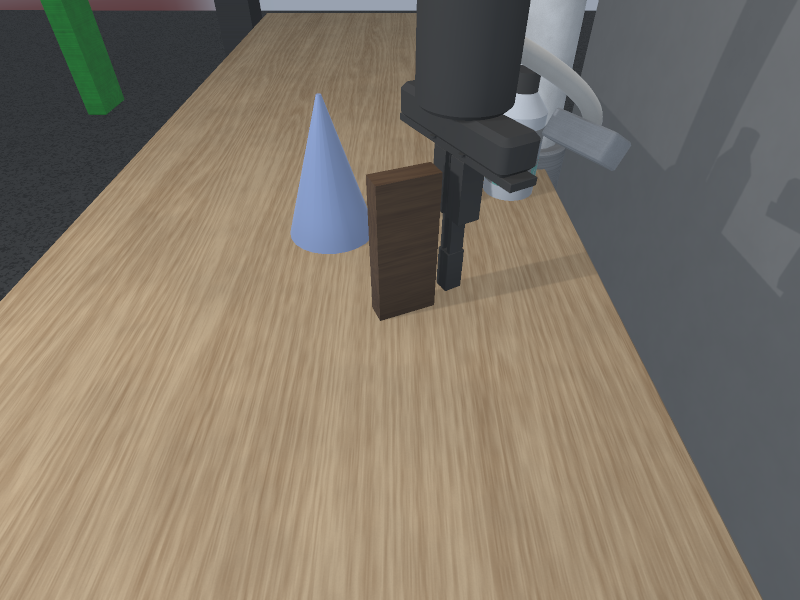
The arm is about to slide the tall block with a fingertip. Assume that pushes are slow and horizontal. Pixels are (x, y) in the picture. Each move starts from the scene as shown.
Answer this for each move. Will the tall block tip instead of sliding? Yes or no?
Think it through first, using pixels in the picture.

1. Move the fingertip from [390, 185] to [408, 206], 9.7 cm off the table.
Center of mass: [403, 247]
The push is 9.7 cm up, and the edge of the base is 0.9 cm past the center of mass.
Tipping takes table friction over about 0.1, and most tables have more.
Answer: Yes

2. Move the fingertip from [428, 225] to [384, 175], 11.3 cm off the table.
Center of mass: [403, 247]
The push is 11.3 cm up, and the edge of the base is 1.0 cm past the center of mass.
Tipping takes table friction over about 0.1, and most tables have more.
Answer: Yes
